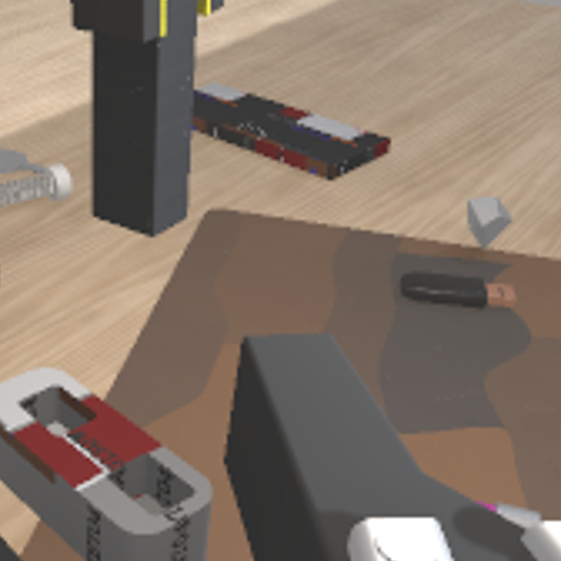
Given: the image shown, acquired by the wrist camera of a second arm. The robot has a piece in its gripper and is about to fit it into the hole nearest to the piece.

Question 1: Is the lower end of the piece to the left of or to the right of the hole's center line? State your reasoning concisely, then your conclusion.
Tip at (139, 217), hole at (150, 483)
Gap along the axis ≈ 87.4 mm
Pushed straight in, it lands at (127, 465)
Its miss has a component of 23.9 px to the left
Scale that way ≈ 3.23 px/mm
Offset = 23.9 / 3.23 = 7.4 mm
Answer: Left

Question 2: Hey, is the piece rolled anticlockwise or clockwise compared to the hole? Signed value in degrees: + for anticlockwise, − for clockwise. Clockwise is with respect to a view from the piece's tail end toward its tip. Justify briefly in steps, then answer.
Across its tip, its midline runs from (110, 207) to (169, 228)
Matched to the hole, that would run from (115, 205) to (164, 230)
So it's rolled about 11° anticlockwise
Answer: +11

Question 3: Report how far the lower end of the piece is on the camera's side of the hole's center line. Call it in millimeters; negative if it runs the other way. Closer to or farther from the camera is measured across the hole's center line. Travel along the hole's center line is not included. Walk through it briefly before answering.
Tip at (139, 217), hole at (150, 483)
Gap along the axis ≈ 87.4 mm
Pushed straight in, it lands at (127, 465)
Its miss has a component of 16.4 px further from the camera
Scale that way ≈ 2.14 px/mm
Offset = 16.4 / 2.14 = 7.7 mm
Answer: -7.7

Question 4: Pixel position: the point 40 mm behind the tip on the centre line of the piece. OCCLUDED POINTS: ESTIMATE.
(142, 73)

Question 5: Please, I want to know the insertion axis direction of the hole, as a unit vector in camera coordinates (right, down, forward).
[0.02, 0.85, 0.53]

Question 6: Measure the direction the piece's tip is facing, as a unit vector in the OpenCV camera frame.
[0.04, 0.86, 0.52]

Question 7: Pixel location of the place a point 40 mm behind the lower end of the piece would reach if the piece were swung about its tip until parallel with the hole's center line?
(146, 73)
